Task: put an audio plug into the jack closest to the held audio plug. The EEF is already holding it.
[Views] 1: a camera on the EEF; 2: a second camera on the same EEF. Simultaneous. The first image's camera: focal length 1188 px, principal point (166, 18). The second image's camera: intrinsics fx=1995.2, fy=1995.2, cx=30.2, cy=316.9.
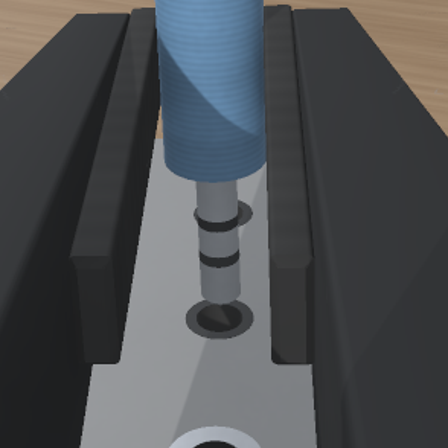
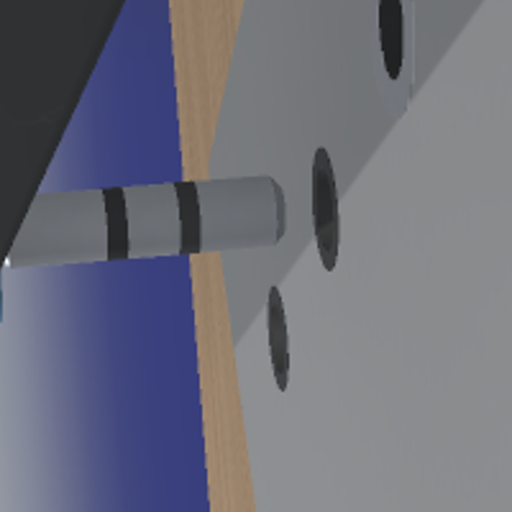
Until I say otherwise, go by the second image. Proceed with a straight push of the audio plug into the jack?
Yes. It's lined up and straight, so slide it straight in.
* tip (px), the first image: (221, 296)
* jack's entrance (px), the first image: (219, 318)
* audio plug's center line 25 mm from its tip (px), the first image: (210, 36)
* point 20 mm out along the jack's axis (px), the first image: (211, 116)
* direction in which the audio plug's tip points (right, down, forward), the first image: [0.05, 0.93, 0.37]
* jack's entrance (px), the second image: (325, 209)
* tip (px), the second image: (281, 210)
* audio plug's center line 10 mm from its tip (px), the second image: (77, 226)
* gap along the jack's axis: 2.1 mm
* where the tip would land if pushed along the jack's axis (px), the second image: (324, 206)
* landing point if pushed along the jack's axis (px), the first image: (221, 317)
